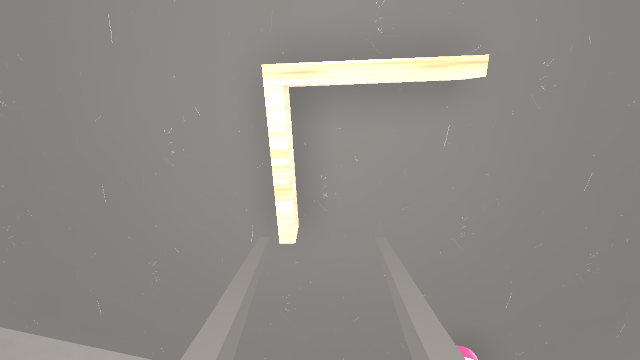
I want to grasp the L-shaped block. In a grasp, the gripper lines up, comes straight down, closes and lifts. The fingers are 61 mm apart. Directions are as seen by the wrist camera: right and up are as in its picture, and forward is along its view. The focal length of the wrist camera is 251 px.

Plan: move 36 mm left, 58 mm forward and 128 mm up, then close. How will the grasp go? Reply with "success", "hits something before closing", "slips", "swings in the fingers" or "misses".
hits something before closing

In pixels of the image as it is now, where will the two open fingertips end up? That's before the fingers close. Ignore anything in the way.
[240, 66] and [315, 65]

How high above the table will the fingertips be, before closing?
9 mm
